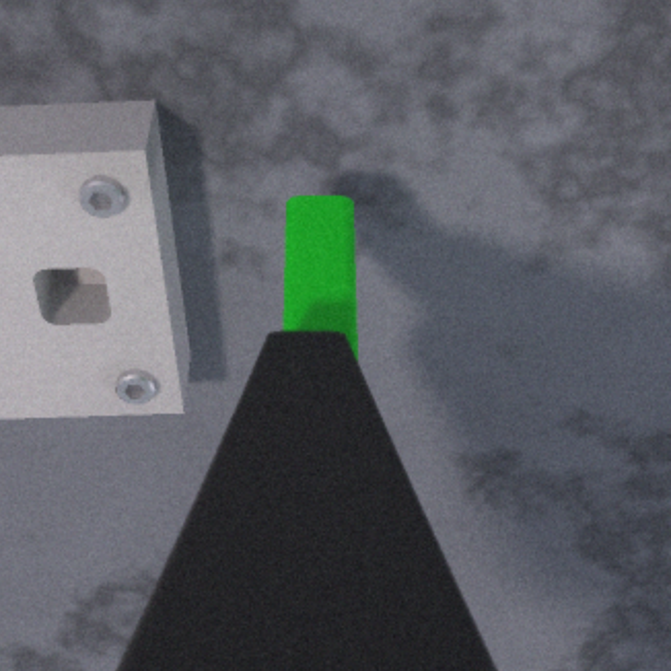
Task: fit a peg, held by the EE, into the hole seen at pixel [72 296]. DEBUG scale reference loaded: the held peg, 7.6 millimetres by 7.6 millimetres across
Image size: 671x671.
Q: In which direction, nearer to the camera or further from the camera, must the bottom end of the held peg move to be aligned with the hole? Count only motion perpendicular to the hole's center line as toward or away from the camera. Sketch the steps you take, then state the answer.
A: Tip at [319, 219], hole at [72, 296]
Gap along the axis ≈ 0.9 mm
Pushed straight in, it lands at [319, 215]
Its miss has a component of 112.3 px nearer to the camera
Scale that way ≈ 6.78 px/mm
Offset = 112.3 / 6.78 = 16.6 mm
Answer: Further
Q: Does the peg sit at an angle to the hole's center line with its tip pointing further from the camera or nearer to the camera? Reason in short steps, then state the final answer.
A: Tip at [319, 219]
10 mm back along its center line: [319, 286]
If it were straight, that would be at [320, 273]
The difference has a component of 14.3 px further from the camera
At about 7.4 px/mm, that's 14.3 / 7.4 = 1.9 mm
Its tail end leans asin(1.9 / 10) = 11° that way, so its tip points nearer to the camera
Answer: Nearer
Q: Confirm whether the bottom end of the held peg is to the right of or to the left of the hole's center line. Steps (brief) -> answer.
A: Tip at [319, 219], hole at [72, 296]
Gap along the axis ≈ 0.9 mm
Pushed straight in, it lands at [319, 215]
Its miss has a component of 234.4 px to the right
Scale that way ≈ 8.54 px/mm
Offset = 234.4 / 8.54 = 27.4 mm
Answer: Right
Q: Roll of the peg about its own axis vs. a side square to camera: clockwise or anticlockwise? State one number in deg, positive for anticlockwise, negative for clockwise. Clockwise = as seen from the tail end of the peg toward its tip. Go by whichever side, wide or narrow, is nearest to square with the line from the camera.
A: -1
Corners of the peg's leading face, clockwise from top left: [285, 195], [354, 196], [352, 242], [286, 242]
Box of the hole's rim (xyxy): [30, 267, 113, 325]
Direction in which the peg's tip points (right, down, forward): [0.01, -0.74, 0.67]
